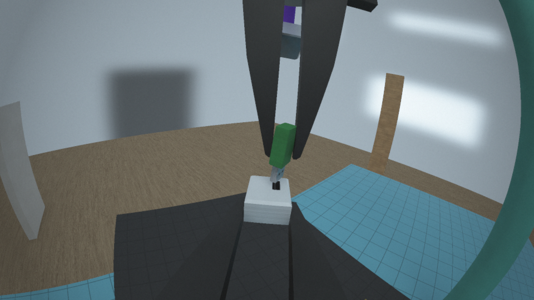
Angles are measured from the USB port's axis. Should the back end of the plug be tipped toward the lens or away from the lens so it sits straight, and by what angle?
Away from the lens, 3°

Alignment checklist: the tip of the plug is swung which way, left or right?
left

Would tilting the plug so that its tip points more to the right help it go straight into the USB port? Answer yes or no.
yes

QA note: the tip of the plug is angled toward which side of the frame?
Left

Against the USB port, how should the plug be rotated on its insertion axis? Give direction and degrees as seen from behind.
Anticlockwise 26°

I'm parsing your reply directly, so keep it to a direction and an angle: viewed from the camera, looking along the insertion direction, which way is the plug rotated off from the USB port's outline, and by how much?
clockwise 26°

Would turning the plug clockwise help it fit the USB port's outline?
No.

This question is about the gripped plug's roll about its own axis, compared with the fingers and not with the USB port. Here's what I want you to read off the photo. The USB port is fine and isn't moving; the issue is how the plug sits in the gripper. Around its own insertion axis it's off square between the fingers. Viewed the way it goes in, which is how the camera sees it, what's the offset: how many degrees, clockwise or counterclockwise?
26 degrees clockwise

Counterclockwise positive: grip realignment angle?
+26°

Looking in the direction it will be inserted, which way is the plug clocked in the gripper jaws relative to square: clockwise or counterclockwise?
Clockwise
